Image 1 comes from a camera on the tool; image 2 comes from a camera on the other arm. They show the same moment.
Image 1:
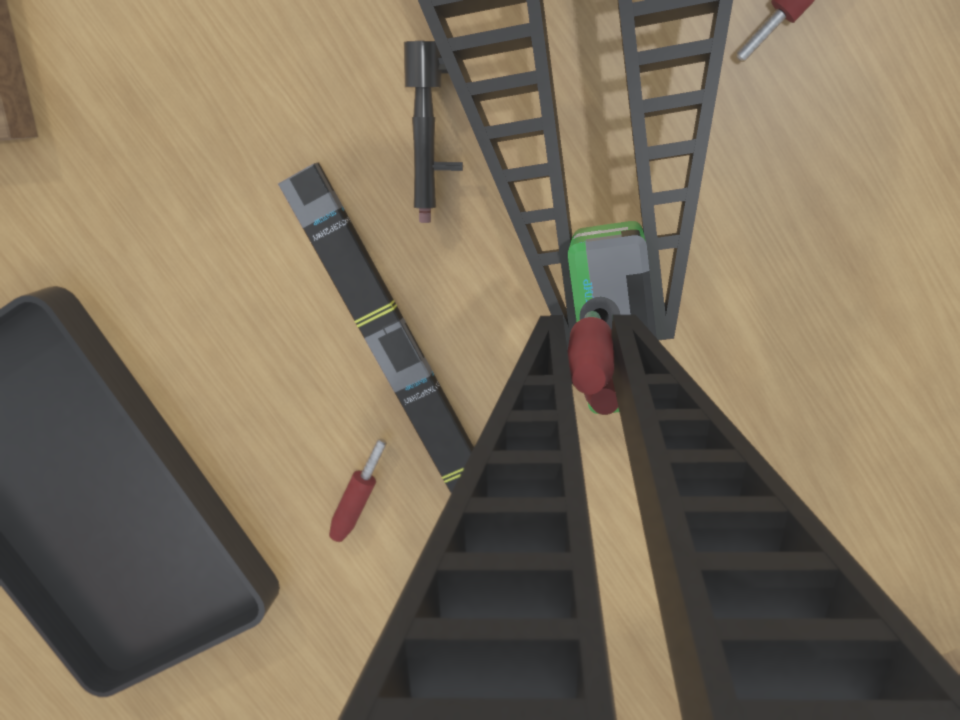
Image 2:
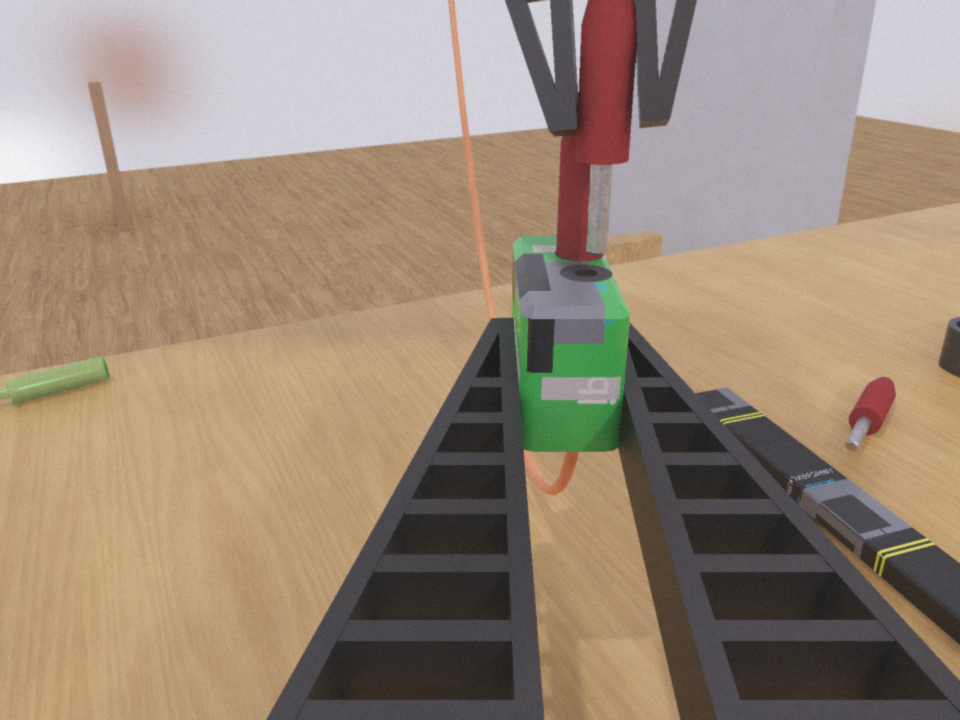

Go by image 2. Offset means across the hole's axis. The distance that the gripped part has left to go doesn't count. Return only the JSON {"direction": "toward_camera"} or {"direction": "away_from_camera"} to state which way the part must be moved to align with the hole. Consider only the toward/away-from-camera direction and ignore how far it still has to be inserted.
{"direction": "away_from_camera"}

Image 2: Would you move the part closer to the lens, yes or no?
No

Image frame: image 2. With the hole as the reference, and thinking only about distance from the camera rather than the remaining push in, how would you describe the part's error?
Closer to the camera than the target

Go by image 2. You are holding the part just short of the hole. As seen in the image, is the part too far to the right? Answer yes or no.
Yes

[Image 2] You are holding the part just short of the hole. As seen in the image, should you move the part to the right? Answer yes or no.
No
